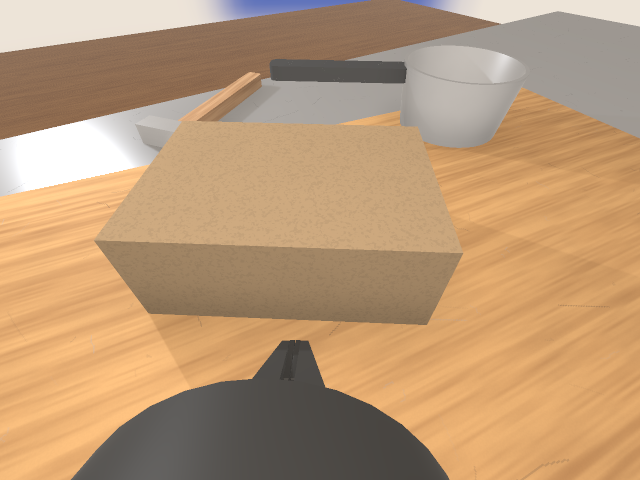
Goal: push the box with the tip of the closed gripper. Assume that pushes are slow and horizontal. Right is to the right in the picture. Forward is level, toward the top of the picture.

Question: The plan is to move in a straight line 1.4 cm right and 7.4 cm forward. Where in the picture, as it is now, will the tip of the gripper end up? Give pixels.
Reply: (325, 234)

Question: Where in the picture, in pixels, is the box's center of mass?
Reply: (293, 213)

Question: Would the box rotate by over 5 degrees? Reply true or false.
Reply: true

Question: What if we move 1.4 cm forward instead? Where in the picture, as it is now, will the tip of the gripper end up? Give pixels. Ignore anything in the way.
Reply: (297, 322)

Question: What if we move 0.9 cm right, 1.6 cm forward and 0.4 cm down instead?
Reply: (314, 323)

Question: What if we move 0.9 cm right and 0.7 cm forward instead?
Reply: (316, 336)

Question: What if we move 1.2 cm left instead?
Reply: (269, 351)

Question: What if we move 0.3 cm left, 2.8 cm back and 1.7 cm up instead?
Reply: (278, 407)
